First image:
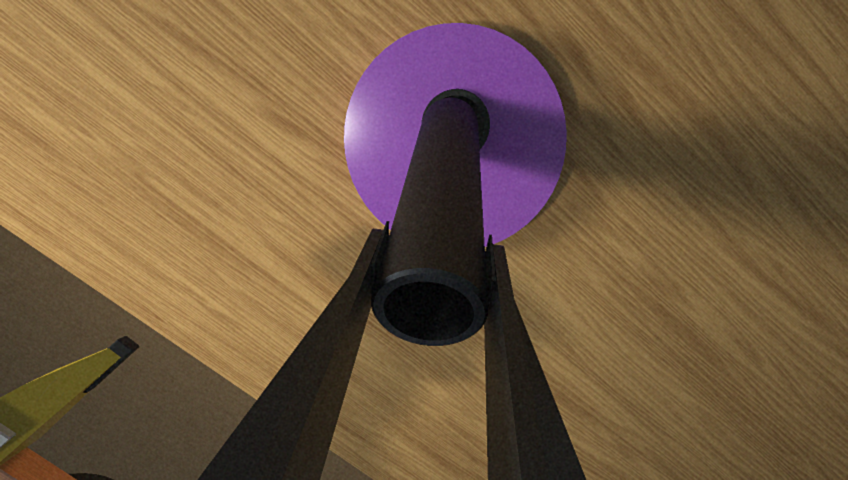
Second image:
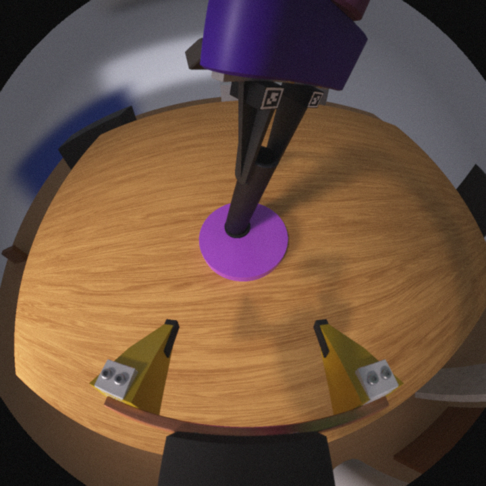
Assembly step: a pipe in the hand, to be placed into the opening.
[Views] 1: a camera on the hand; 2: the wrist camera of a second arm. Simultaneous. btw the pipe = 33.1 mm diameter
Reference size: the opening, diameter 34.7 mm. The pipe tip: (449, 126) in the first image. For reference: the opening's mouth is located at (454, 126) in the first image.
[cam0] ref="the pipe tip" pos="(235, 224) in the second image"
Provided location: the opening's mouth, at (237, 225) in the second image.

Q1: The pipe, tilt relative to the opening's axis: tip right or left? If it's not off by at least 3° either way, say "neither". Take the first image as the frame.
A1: Left

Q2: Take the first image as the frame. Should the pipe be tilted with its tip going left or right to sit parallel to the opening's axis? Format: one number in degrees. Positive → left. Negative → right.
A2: -4

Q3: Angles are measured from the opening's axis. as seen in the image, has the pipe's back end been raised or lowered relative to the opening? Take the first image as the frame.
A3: it's been lowered.

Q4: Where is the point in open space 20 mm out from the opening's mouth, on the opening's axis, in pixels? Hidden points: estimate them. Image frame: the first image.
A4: (451, 130)

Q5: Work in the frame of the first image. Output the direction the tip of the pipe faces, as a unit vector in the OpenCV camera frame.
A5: [0.10, -0.63, 0.77]

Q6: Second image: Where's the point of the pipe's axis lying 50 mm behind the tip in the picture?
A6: (242, 207)

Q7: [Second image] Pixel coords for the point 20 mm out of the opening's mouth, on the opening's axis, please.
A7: (236, 217)

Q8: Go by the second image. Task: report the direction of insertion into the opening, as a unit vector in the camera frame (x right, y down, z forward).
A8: [0.00, 0.49, 0.87]

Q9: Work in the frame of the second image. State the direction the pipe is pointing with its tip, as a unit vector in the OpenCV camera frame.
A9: [-0.23, 0.38, 0.90]

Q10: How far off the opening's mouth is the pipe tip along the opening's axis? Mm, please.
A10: Hard to tell from this far: roughly 0 to 17 mm. A closer look would help.

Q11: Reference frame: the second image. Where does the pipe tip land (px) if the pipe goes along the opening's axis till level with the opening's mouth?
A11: (236, 226)

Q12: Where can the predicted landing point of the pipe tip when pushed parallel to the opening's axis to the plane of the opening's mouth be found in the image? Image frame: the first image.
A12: (450, 125)
